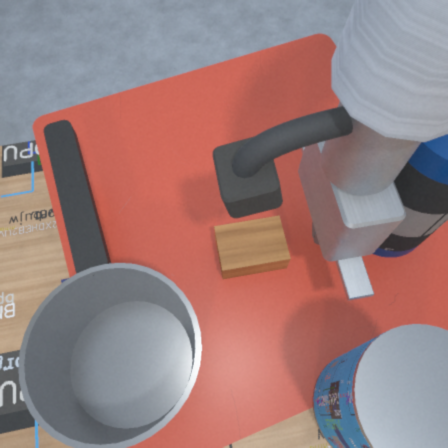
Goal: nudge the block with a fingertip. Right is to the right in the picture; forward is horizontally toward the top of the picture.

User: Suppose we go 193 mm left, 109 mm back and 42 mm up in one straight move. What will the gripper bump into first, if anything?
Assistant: The block
